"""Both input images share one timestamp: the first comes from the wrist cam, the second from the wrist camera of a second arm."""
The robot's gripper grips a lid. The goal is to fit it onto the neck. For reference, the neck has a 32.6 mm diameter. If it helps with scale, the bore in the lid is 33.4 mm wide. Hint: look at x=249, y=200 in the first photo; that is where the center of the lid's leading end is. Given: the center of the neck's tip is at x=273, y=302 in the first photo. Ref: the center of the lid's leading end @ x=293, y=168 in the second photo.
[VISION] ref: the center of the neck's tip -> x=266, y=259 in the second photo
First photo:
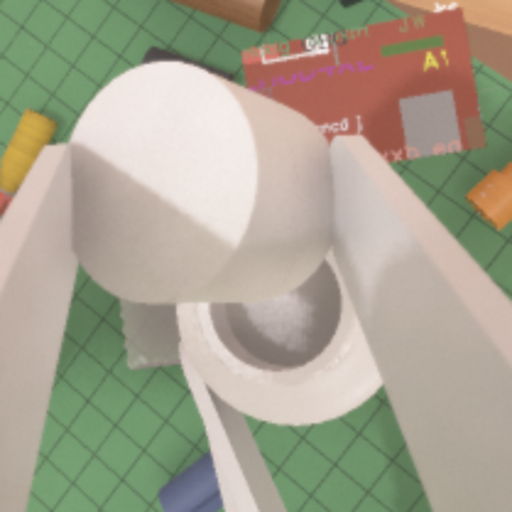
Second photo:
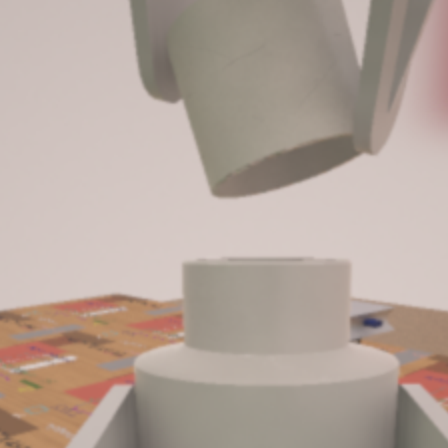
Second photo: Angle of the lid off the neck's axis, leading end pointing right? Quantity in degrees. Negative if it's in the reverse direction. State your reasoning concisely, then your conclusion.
Leading end at x=293, y=168
30 mm back along its center line: x=251, y=21
If it were straight, that would be at x=295, y=7
The difference has a component of 44.0 px left
At about 4.98 px/mm, that's 44.0 / 4.98 = 8.8 mm
Its rear end leans asin(8.8 / 30) = 17° that way, so its leading end points right
Final answer: 17
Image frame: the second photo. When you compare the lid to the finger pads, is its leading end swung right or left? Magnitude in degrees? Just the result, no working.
Right, 34°
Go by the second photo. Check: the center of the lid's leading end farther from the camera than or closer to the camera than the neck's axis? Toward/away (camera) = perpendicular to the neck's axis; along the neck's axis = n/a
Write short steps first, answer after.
Leading end at x=293, y=168, neck at x=266, y=259
Gap along the axis ≈ 18.3 mm
Pushed straight on, it lands at x=292, y=257
Its miss has a component of 1.4 px farther from the camera
Scale that way ≈ 0.08 px/mm
Offset = 1.4 / 0.08 = 17.5 mm
Final answer: Farther
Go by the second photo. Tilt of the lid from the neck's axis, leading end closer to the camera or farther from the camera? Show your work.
If it were straight, the lid would be seen about 96° from end-on
It's seen about 101° from end-on
Its rear end leans 101 - 96 = 5° farther from the camera, so its leading end points closer to the camera
Final answer: Closer
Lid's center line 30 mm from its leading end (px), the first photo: x=151, y=180
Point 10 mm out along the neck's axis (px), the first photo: x=264, y=301
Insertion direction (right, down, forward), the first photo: [0.27, 0.16, 0.95]
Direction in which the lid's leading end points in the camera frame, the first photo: [0.55, 0.13, 0.83]
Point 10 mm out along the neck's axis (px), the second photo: x=266, y=204
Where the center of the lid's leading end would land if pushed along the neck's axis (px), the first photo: x=267, y=212
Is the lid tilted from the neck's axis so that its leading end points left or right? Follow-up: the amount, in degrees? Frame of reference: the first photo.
Right, 18°
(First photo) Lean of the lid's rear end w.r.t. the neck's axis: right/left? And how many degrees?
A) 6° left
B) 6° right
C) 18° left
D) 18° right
C
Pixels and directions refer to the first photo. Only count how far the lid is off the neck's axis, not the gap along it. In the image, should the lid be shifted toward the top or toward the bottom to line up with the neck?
Toward the bottom
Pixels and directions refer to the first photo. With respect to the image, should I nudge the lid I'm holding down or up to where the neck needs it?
down
